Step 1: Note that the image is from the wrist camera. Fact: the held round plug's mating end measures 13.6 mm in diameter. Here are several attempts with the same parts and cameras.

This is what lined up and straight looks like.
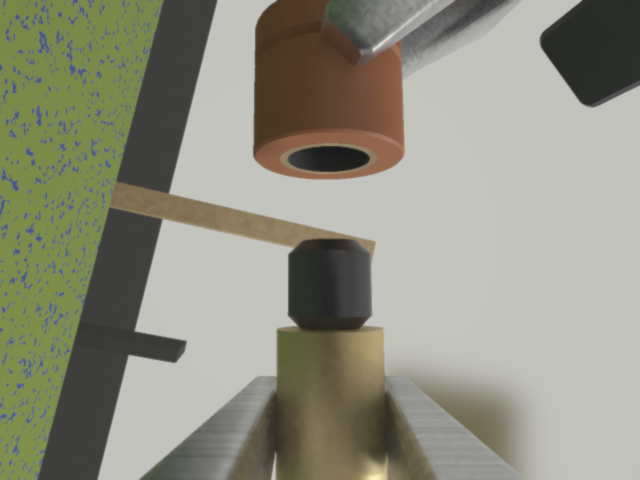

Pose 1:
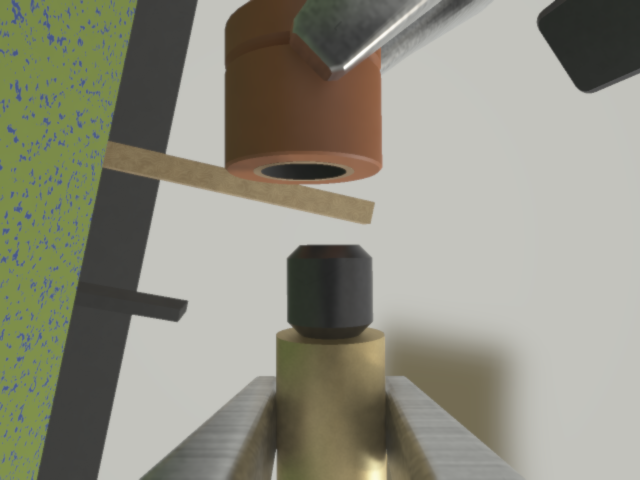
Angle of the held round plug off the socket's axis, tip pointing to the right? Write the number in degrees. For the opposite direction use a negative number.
0
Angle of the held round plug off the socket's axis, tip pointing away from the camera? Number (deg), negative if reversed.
0
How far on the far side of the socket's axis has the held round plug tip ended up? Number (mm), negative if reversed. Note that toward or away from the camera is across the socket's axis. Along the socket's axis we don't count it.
-1.5
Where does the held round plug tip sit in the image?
(329, 245)
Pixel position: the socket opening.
(304, 172)
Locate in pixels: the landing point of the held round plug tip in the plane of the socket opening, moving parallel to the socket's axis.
(328, 170)

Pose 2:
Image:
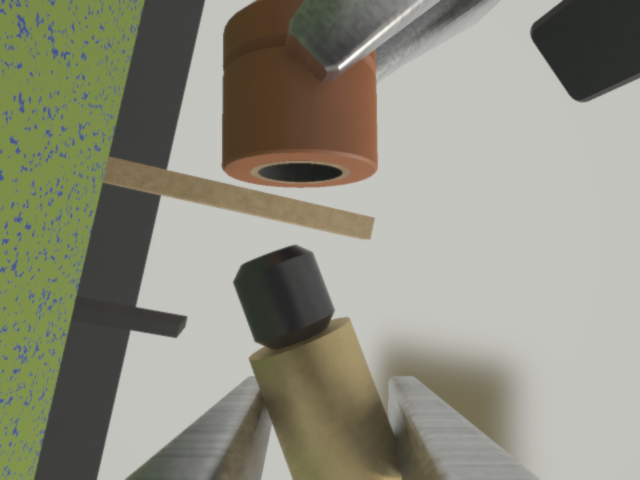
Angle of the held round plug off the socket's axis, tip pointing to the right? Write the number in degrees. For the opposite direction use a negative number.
-20
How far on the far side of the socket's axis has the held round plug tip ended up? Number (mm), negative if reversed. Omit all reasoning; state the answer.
-0.7
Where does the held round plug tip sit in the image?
(269, 255)
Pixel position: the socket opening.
(300, 173)
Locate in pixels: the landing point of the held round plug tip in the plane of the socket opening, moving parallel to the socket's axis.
(269, 171)
